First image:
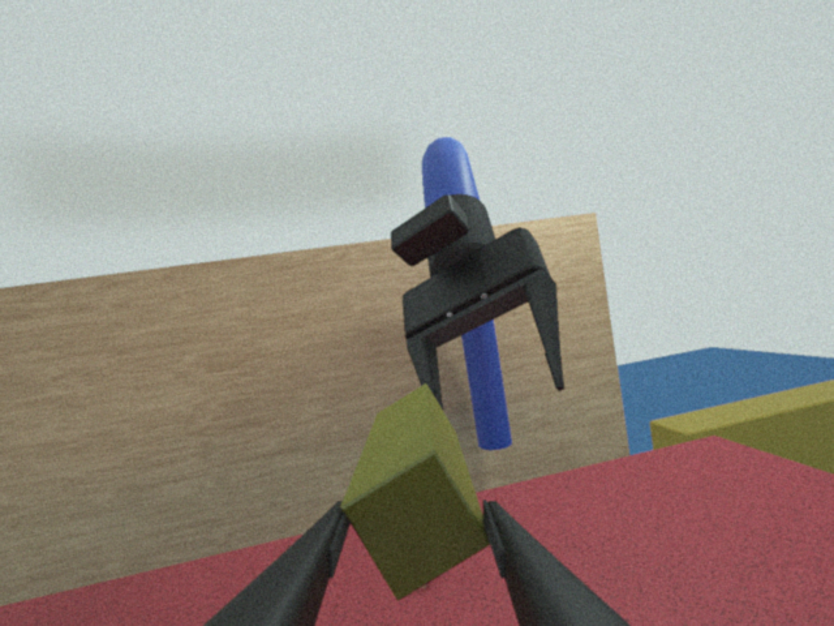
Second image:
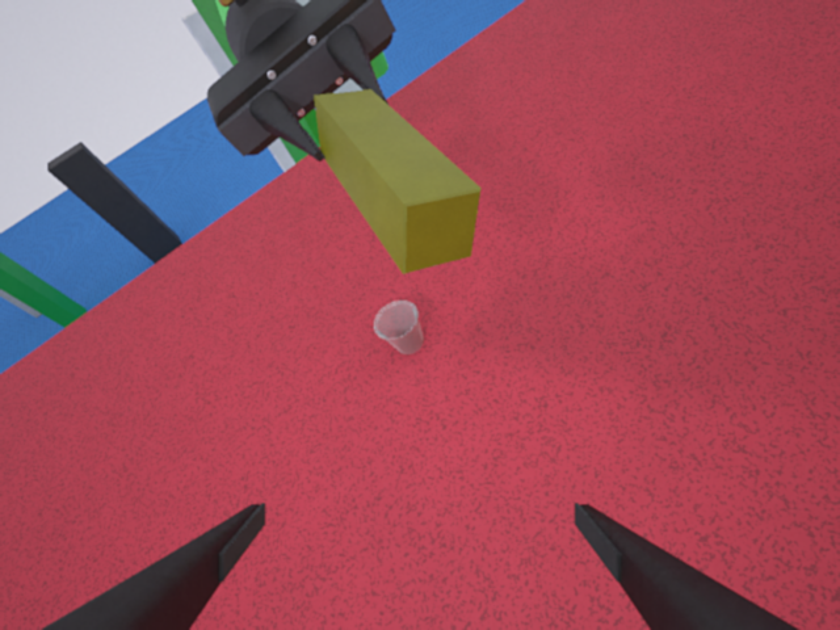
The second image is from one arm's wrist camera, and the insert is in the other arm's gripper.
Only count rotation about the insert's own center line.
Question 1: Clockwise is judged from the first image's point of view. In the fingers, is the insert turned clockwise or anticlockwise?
anticlockwise
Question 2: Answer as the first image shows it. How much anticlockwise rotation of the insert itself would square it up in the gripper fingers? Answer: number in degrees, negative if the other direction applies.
-31
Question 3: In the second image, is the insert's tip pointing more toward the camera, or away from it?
toward
